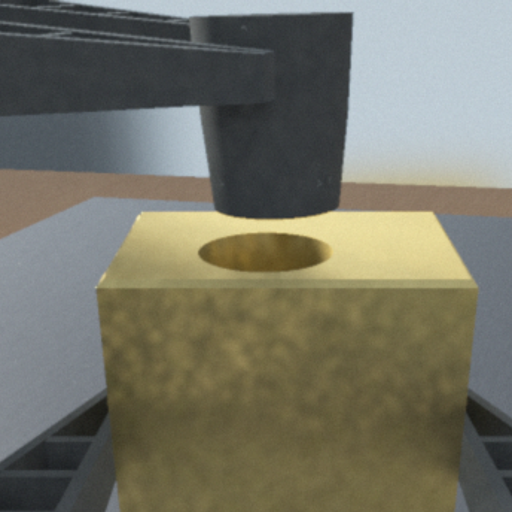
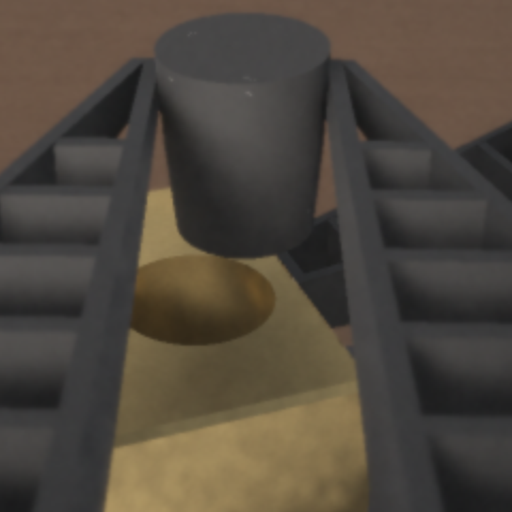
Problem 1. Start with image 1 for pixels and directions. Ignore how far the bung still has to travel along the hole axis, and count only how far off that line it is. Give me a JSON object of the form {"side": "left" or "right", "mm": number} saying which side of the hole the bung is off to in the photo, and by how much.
{"side": "right", "mm": 1.7}

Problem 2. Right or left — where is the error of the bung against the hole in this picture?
Right

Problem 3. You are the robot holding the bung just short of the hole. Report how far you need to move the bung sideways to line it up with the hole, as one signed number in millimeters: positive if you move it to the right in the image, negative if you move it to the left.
-1.7 mm

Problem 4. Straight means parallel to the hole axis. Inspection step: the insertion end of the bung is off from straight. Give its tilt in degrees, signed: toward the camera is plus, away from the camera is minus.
2°

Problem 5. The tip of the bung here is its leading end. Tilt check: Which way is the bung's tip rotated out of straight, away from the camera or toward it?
The tip is rotated 2° toward the camera.

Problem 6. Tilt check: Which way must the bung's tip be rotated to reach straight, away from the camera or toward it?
The tip must be rotated 2° away from the camera.

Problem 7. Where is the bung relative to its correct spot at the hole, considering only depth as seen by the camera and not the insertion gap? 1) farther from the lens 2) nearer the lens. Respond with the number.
2
